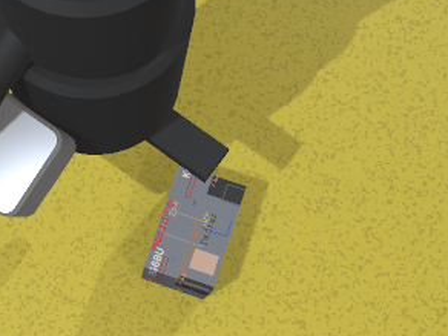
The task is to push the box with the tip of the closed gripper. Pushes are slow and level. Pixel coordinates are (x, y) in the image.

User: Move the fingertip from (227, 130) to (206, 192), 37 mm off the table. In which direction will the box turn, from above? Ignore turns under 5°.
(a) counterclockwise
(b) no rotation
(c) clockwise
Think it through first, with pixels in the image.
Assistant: In the image, it goes mostly down.
The center of mass is at (191, 234). Projected to the push's height, it's at (194, 228).
The push's line passes through the center of mass.
Pushing down, through the center of mass, slides it with almost no turn.
Answer: b
